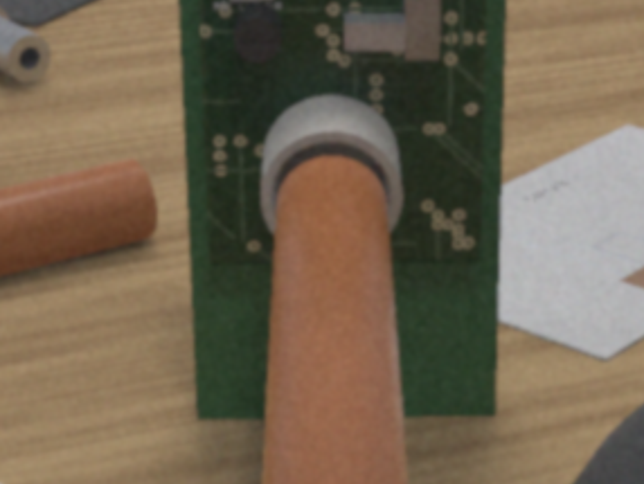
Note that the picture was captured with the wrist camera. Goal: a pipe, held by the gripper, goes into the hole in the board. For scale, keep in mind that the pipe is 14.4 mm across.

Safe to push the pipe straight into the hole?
Yes. It's lined up and straight, so push it straight in.
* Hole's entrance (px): [331, 197]
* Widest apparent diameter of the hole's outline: 114 px
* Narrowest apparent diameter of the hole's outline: 105 px
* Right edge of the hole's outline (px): [388, 196]
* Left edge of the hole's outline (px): [274, 198]
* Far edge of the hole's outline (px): [332, 249]
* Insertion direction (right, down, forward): [-0.02, -0.41, 0.91]
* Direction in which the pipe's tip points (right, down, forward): [-0.01, -0.41, 0.91]
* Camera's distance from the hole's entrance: 26.3 cm
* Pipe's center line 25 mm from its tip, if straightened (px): [333, 291]
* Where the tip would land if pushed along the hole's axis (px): [331, 198]
